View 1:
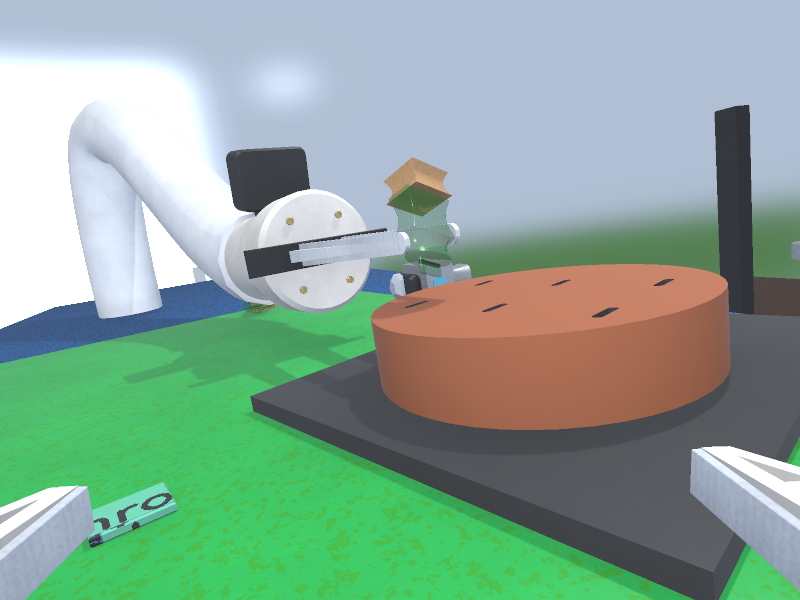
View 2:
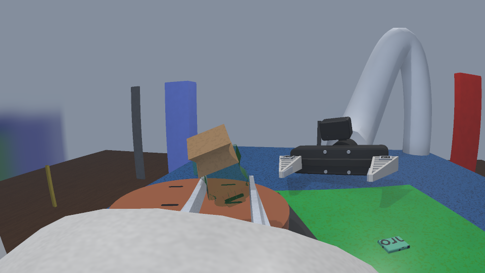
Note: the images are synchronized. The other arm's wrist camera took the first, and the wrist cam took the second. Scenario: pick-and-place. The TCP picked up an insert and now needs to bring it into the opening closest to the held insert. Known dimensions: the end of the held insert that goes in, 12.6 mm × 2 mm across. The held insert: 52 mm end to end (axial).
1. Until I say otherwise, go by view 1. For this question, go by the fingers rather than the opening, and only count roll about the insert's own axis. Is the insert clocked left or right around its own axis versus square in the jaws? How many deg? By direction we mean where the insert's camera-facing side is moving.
13 degrees right
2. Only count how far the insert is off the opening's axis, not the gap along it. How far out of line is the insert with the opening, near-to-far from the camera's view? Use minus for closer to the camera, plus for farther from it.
-7.2 mm
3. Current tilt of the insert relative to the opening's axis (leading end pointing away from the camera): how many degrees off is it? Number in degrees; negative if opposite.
-30
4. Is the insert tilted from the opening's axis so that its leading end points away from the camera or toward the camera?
Toward
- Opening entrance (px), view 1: (416,304)
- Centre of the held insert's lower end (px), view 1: (431,274)
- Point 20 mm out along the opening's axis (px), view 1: (410,261)
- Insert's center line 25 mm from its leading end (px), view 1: (423,225)
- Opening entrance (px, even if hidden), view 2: (241,229)
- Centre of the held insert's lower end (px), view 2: (237,203)
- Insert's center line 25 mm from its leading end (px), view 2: (223,176)
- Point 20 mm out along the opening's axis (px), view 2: (240,200)
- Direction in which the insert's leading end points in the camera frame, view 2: [0.29, 0.79, 0.54]
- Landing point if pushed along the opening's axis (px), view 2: (237,221)
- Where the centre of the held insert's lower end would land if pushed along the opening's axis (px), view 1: (435,304)
